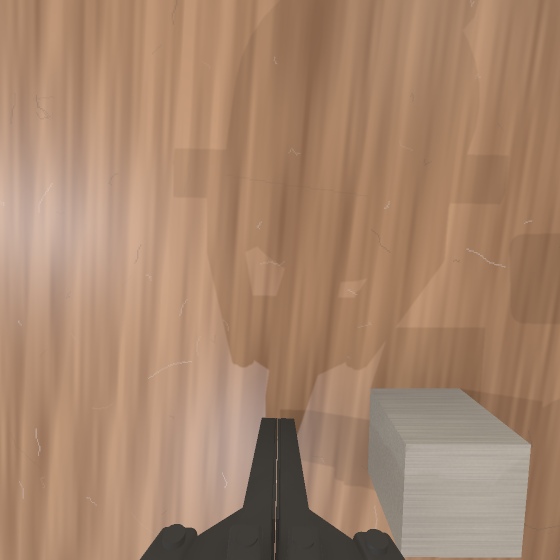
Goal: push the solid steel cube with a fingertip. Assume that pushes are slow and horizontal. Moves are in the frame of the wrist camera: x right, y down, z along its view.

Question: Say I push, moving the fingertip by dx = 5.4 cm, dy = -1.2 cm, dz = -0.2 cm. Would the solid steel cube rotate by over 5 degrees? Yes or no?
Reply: Yes

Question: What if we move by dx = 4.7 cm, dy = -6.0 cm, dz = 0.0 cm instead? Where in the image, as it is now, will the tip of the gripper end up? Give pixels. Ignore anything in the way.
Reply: (404, 282)

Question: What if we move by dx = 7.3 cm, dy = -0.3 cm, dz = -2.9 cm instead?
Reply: (538, 486)
